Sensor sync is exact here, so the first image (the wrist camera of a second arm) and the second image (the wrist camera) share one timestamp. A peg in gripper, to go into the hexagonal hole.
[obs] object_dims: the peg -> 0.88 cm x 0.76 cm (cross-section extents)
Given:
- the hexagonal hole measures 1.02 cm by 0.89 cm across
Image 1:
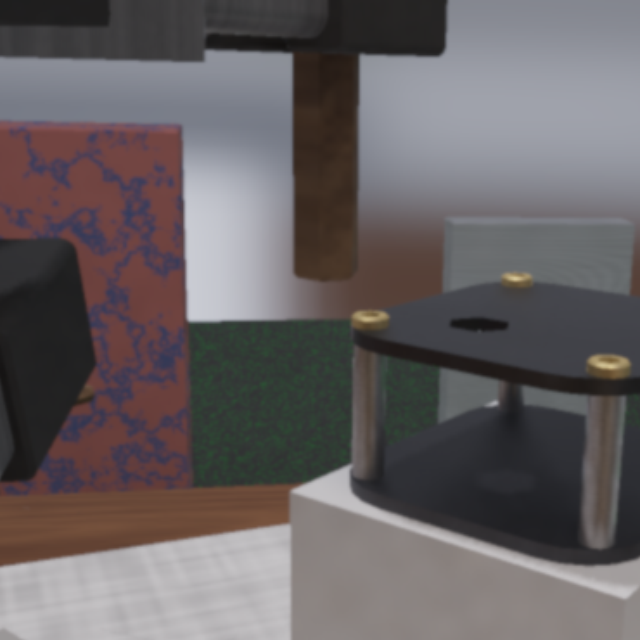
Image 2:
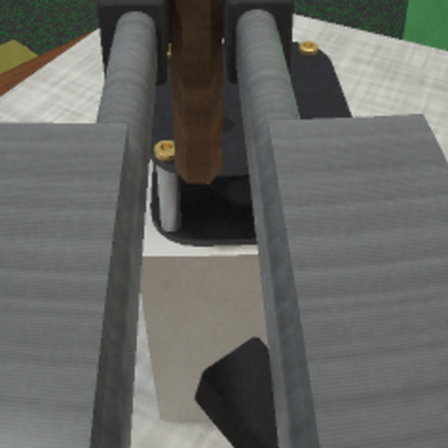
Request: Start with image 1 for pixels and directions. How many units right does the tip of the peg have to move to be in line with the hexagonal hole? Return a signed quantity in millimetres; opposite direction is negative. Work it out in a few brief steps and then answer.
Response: Tip at [325, 276], hexagonal hole at [479, 324]
Gap along the axis ≈ 11.0 mm
Pushed straight in, it lands at [325, 357]
Its miss has a component of 152.0 px left
Scale that way ≈ 7.01 px/mm
Offset = 152.0 / 7.01 = 21.7 mm
Final answer: +21.7
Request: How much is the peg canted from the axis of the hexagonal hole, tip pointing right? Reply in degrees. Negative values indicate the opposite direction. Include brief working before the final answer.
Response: Tip at [325, 276]
20 mm back along its center line: [326, 119]
If it were straight, that would be at [326, 119]
The difference has a component of 0.2 px left
At about 7.99 px/mm, that's 0.2 / 7.99 = 0.0 mm
Its top leans asin(0.0 / 20) = 0° that way
Final answer: 0
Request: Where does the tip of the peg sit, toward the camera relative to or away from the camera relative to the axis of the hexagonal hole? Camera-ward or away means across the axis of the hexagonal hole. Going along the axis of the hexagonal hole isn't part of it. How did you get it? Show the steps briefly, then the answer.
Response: Image 1: tip at [325, 276], hexagonal hole at [479, 324]
Image 2: tip at [198, 171], hexagonal hole at [217, 120]
Let g be the gap along the axis, d the offset away from image 1's camera, and s the offset to the right in image 1
s ≈ -21.7 mm
In image 1 it looks 5.5 mm out along the axis: 0.97 g + 0.23 d + 0.02 s = 5.5
In image 2 it looks -3.6 mm across the axis (right is positive): -0.62 d + 0.78 s = -3.6
Solving: g = 11.2 mm, d = -21.5 mm
Final answer: toward
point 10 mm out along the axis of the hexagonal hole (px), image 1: [481, 259]
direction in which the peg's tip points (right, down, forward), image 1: [-0.03, 0.97, 0.25]
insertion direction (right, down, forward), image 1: [-0.03, 0.97, 0.25]
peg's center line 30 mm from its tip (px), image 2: [196, 32]
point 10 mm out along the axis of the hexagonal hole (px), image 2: [217, 85]
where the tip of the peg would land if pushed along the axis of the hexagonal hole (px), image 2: [199, 211]
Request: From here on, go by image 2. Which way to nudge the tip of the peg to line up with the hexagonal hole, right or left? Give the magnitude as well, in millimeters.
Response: right, 4.1 mm
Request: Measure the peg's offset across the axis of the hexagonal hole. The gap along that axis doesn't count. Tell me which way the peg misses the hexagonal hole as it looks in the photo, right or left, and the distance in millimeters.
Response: Left, 4.1 millimeters
